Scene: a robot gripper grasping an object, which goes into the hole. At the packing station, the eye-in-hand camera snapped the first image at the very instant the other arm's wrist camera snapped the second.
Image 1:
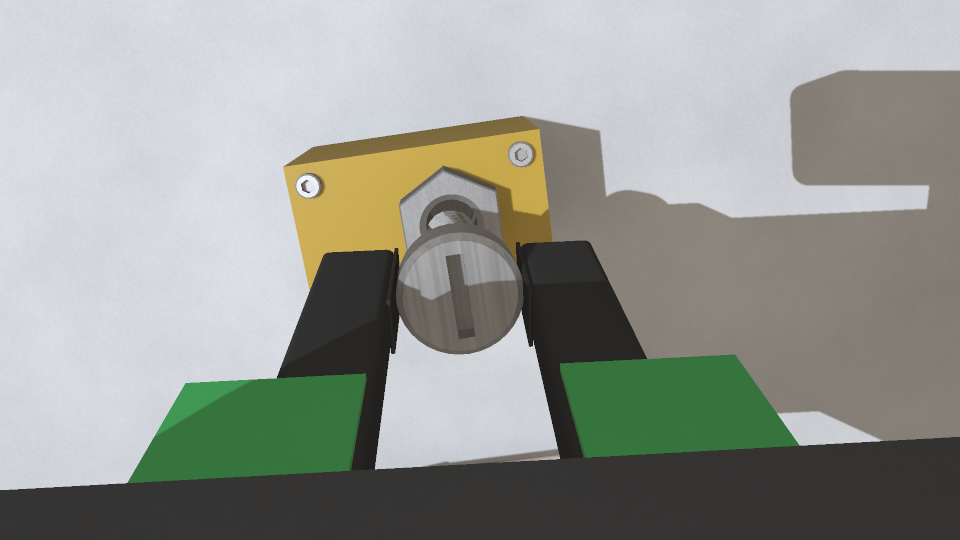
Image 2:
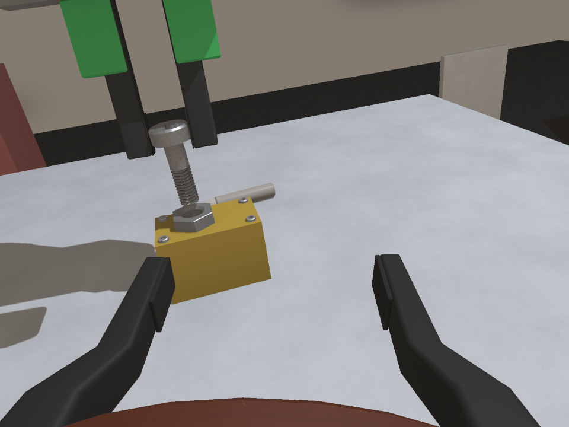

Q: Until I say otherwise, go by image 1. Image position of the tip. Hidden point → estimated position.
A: (450, 233)
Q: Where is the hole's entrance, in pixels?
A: (452, 226)
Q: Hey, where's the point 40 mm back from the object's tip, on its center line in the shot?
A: (458, 282)
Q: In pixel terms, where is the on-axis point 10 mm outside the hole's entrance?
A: (452, 235)
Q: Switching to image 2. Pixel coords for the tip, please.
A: (190, 201)
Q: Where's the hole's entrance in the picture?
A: (192, 211)
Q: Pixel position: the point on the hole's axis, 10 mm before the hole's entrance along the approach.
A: (188, 197)
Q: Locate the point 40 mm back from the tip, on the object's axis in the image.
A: (172, 140)
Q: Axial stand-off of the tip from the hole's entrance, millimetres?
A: 7 mm
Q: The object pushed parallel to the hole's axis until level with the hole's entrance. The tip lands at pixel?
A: (192, 211)
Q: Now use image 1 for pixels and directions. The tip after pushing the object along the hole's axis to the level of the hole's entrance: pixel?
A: (450, 227)
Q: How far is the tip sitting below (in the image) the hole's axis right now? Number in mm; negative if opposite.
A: 0
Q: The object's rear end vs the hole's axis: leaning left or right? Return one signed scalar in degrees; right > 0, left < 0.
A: 2
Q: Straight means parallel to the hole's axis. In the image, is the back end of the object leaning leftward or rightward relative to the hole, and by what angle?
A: Rightward, 2°
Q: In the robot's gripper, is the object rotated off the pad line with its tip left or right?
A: Left
